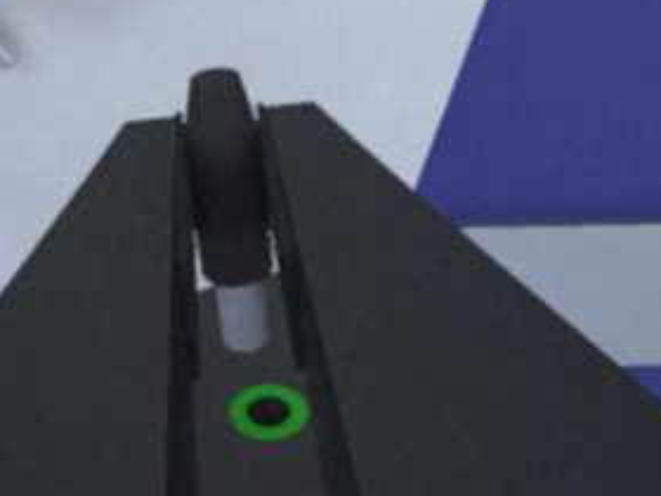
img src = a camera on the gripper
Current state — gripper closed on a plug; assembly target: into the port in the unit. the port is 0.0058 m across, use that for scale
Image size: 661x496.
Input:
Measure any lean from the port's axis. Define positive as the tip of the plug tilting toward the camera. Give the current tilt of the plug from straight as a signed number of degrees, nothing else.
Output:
2

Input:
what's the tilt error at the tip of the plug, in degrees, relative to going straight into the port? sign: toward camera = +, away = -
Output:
+2°

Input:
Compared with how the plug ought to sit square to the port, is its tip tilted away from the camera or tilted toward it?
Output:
Toward it

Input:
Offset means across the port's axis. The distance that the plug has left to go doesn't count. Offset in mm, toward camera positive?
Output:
-1.6 mm

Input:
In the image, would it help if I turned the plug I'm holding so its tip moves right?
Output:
No

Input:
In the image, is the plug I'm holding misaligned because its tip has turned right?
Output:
Yes

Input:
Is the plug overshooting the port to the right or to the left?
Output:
left
